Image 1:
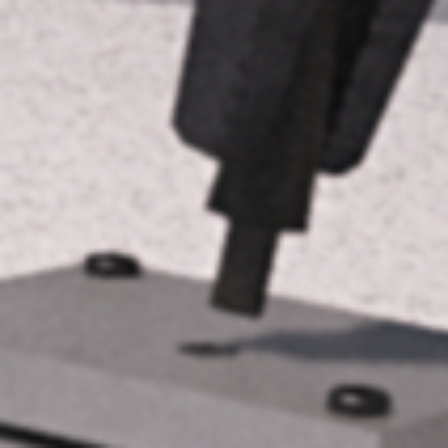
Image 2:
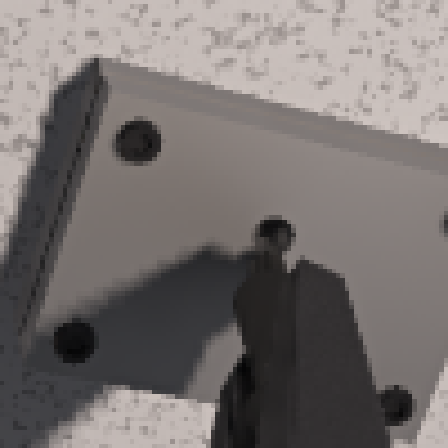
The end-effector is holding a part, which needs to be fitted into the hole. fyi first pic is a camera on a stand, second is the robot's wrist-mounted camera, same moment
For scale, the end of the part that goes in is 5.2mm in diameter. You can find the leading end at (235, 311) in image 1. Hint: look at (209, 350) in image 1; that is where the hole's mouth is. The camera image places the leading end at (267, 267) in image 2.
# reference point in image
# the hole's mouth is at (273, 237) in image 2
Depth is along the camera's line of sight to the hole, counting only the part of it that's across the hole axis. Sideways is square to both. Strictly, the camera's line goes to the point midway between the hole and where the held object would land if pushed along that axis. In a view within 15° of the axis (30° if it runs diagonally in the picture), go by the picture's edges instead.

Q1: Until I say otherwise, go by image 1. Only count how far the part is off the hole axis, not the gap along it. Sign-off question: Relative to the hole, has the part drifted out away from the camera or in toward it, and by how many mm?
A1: Out away from the camera, 2.3 mm
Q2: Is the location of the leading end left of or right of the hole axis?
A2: right
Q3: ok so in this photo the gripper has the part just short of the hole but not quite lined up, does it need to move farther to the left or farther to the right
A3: farther to the left
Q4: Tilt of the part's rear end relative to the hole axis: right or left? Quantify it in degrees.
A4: 10° right
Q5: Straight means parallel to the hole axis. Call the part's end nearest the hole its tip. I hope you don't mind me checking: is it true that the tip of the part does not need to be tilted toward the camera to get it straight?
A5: Yes
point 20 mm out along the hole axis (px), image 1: (220, 140)
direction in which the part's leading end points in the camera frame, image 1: [-0.26, 0.95, 0.18]
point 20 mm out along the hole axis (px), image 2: (309, 301)
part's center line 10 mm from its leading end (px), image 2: (273, 308)
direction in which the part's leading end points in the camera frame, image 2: [-0.08, -0.44, 0.89]
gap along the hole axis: 3.4 mm
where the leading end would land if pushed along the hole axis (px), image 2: (261, 257)
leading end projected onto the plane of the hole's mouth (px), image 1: (233, 346)
